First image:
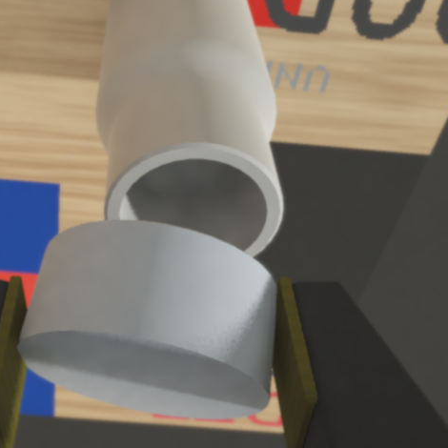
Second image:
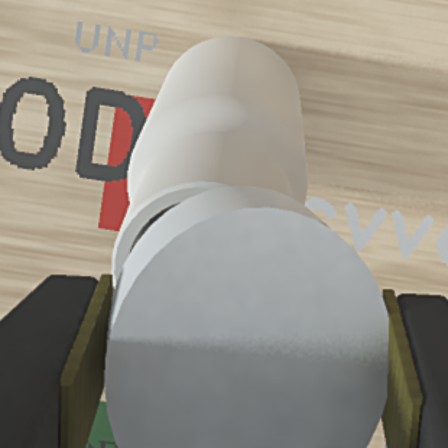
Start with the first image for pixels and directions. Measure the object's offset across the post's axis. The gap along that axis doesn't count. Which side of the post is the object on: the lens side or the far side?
the far side
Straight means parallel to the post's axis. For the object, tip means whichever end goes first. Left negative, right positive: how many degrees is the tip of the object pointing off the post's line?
11°
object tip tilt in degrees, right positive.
11
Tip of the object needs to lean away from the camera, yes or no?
Yes
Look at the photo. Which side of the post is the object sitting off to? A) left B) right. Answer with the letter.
A
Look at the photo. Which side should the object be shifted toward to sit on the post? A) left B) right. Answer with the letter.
B
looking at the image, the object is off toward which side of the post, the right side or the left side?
the left side
